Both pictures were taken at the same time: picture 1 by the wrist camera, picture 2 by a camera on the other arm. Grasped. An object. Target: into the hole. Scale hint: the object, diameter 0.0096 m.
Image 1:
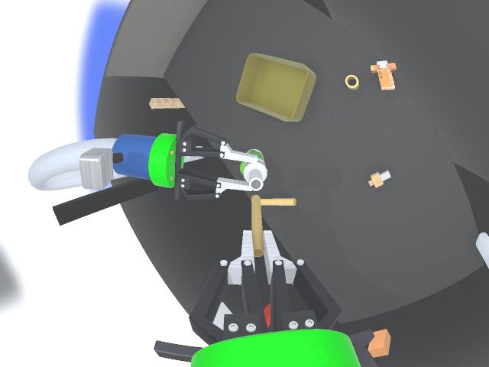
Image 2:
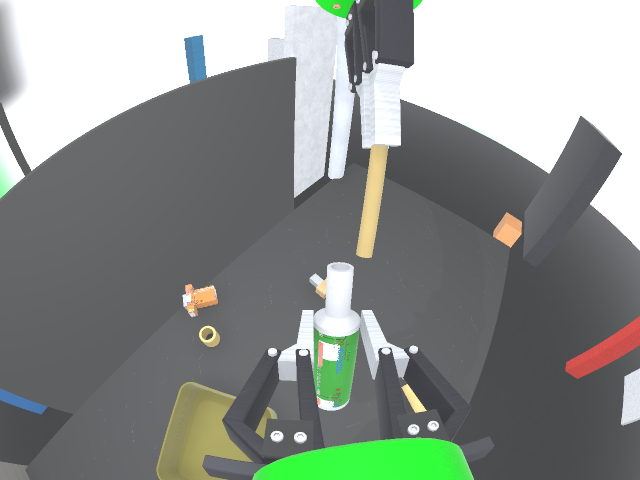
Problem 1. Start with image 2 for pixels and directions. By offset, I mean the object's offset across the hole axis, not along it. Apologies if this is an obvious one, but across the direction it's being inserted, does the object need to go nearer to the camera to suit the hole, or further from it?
nearer
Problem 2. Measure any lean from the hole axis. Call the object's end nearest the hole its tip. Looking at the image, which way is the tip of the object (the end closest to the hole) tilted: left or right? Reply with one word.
left
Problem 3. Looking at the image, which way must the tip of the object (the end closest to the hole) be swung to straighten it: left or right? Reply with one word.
right
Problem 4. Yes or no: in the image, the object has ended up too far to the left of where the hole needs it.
No
